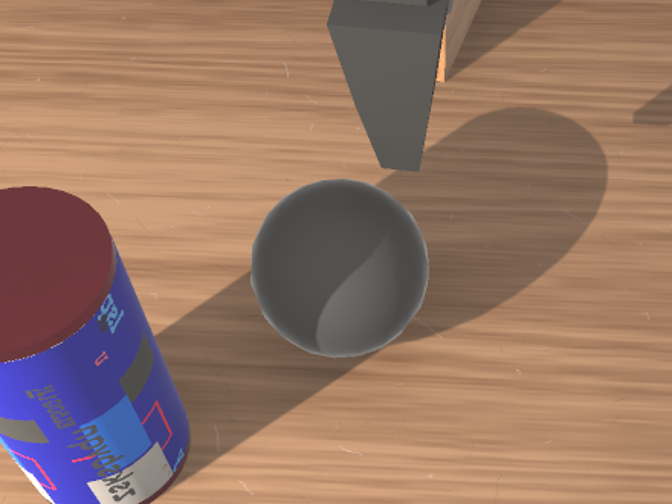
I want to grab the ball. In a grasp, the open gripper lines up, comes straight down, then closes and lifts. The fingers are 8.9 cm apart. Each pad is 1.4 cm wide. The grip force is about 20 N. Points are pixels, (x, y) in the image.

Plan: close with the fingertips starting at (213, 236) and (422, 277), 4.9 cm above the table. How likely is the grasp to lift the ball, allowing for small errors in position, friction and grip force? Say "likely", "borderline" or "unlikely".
borderline
